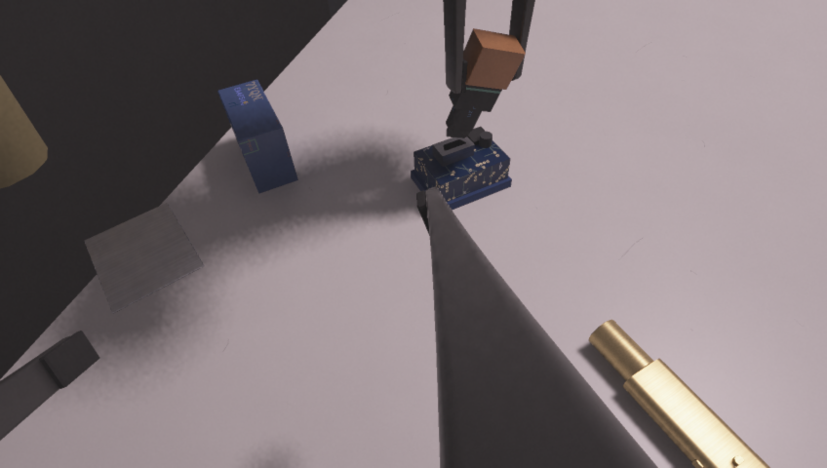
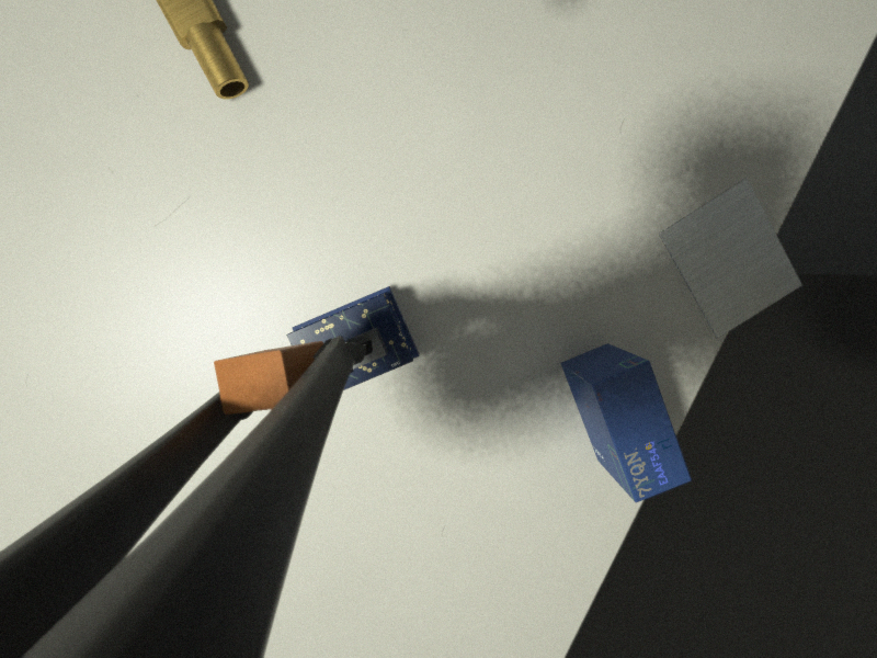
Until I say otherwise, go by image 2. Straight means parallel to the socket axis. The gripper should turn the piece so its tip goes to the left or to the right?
So the tip goes to the left.
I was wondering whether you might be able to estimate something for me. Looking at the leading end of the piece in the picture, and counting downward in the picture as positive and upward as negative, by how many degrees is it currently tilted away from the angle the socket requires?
+2°
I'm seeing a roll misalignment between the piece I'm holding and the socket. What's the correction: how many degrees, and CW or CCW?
12° CCW
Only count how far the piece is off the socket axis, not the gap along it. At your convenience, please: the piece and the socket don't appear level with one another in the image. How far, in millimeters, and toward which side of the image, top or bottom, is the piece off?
Toward the top, 2 mm
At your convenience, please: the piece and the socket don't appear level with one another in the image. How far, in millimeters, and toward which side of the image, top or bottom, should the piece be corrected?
Toward the bottom, 2 mm
